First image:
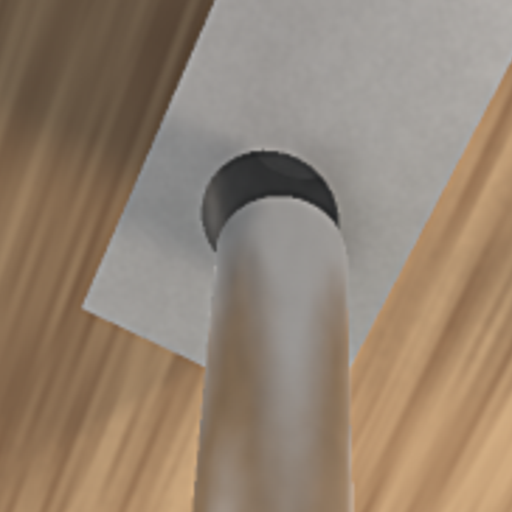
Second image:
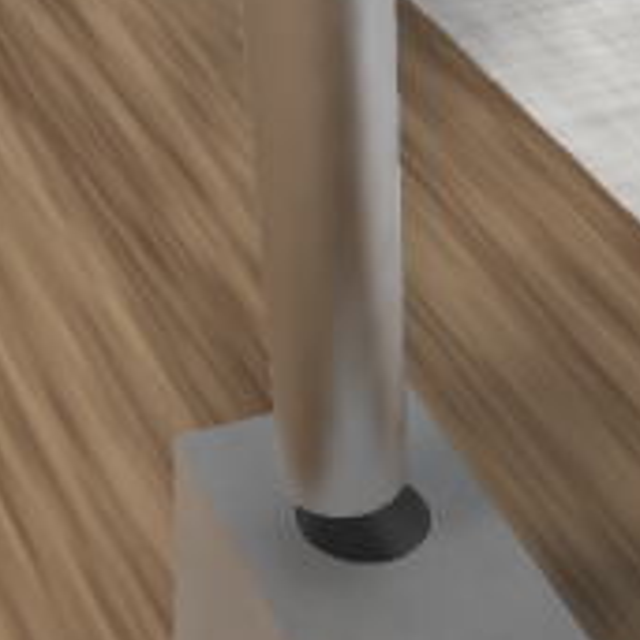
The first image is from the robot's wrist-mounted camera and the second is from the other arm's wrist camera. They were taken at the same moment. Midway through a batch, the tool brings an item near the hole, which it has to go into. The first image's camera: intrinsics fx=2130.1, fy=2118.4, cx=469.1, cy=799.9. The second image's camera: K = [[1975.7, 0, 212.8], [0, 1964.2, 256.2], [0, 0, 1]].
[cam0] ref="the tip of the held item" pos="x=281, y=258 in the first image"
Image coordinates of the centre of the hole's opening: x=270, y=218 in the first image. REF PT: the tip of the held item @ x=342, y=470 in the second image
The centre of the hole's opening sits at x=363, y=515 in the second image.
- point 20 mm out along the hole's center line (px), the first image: x=240, y=312
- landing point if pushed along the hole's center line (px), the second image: x=339, y=516
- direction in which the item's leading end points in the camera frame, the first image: [-0.06, -0.62, 0.78]
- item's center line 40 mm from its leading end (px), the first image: x=273, y=502
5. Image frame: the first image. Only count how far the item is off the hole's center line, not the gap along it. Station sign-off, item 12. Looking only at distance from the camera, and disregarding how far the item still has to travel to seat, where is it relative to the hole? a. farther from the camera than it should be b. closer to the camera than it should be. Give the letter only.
a
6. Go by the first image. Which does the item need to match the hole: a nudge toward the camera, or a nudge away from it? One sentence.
It needs a nudge toward the camera.
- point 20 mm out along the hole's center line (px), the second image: x=378, y=336
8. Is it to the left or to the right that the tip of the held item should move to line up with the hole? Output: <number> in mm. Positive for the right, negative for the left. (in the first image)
-1.9
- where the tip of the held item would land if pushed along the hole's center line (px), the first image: x=288, y=235
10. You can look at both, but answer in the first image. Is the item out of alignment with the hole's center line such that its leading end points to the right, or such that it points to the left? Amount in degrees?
left, 6 degrees
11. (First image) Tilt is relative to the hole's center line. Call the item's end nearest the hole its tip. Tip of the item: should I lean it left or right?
Right.
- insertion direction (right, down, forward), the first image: [0.04, -0.59, 0.81]
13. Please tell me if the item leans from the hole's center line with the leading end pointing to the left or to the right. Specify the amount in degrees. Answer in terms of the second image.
right, 5 degrees
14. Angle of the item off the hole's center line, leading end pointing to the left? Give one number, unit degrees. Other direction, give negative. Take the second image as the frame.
-5
